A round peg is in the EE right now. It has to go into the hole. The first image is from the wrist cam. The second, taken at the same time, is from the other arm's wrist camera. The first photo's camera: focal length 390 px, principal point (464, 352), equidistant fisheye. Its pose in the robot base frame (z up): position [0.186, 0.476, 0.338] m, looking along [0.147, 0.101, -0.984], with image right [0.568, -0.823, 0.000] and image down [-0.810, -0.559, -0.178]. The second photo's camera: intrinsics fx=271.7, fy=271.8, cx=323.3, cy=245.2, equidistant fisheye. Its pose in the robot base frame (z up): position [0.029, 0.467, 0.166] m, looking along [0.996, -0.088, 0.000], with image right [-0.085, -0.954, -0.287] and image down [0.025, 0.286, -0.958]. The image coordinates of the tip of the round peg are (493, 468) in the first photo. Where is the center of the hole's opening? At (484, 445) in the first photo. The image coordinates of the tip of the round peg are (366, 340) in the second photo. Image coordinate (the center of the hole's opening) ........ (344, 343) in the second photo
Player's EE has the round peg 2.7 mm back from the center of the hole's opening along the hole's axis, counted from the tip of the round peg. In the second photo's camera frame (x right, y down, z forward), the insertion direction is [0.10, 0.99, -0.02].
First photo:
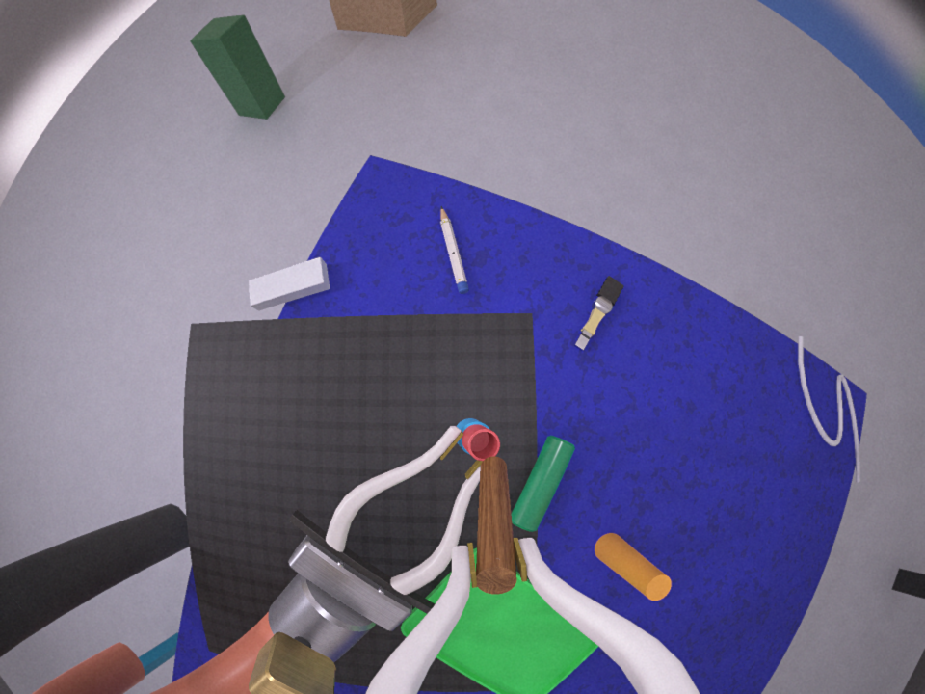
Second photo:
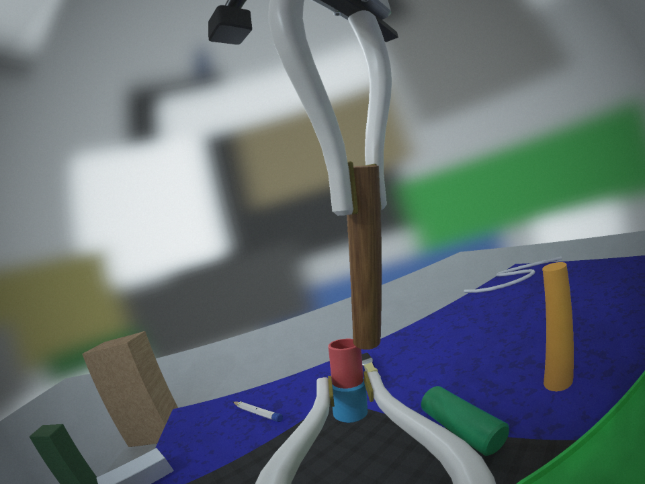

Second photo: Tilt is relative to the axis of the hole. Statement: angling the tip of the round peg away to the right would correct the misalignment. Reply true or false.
true
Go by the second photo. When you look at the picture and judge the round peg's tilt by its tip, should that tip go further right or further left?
The tip should go further right.
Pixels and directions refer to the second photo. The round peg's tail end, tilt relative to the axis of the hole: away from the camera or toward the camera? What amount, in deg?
toward, 19°
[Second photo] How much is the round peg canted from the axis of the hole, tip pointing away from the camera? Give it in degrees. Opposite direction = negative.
19
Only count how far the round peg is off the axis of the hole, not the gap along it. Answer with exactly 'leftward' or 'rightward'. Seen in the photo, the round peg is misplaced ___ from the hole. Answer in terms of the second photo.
rightward
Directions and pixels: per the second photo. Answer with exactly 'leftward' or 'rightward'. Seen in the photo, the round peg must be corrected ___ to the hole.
leftward
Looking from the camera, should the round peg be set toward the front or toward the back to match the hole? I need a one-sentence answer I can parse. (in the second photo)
It should be set toward the back.
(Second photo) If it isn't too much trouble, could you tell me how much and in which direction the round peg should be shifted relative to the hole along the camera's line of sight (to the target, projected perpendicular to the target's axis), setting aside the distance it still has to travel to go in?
6.0 mm away from the camera
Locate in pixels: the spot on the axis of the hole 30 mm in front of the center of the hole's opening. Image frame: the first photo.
(496, 454)
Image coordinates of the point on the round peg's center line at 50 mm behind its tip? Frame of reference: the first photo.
(494, 517)
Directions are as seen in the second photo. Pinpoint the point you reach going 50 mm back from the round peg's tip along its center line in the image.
(365, 258)
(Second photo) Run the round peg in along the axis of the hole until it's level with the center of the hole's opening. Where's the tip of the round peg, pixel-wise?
(367, 345)
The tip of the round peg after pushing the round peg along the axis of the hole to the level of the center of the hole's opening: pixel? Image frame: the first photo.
(492, 467)
